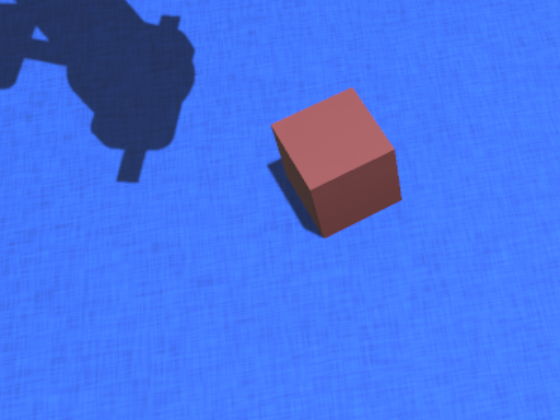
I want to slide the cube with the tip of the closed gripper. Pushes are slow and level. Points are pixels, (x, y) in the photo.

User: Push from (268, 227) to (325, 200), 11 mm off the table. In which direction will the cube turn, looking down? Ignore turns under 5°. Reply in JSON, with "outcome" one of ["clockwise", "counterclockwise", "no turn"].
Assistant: {"outcome": "counterclockwise"}

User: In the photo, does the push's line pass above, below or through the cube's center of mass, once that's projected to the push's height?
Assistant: Below it

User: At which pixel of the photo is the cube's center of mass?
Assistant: (338, 163)
